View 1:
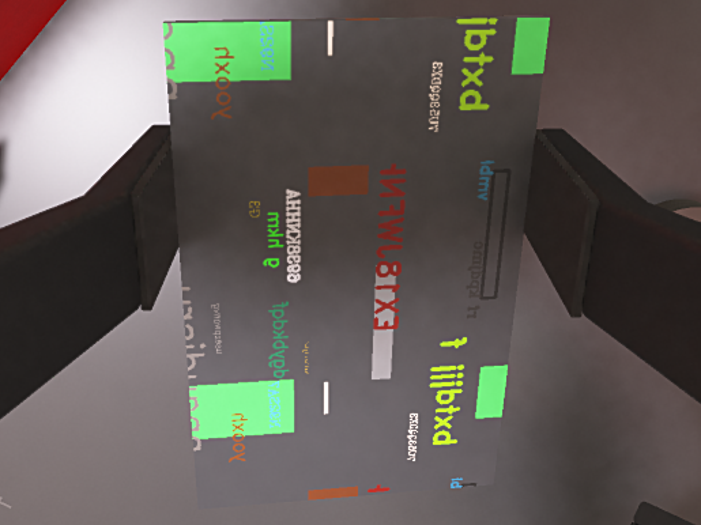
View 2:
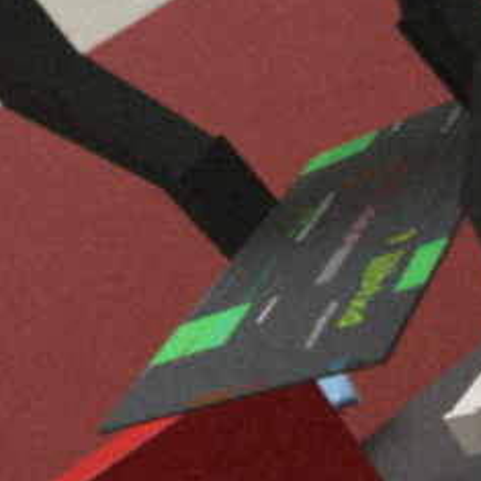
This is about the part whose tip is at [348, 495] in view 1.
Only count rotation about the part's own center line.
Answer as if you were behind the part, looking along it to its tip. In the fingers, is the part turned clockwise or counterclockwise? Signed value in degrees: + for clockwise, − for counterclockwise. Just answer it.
-8

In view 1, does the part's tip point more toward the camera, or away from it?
Away

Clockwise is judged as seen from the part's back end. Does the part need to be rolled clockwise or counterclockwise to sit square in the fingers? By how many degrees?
8 degrees clockwise

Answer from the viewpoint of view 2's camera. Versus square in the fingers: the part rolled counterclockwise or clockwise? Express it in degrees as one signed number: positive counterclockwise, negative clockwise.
-8
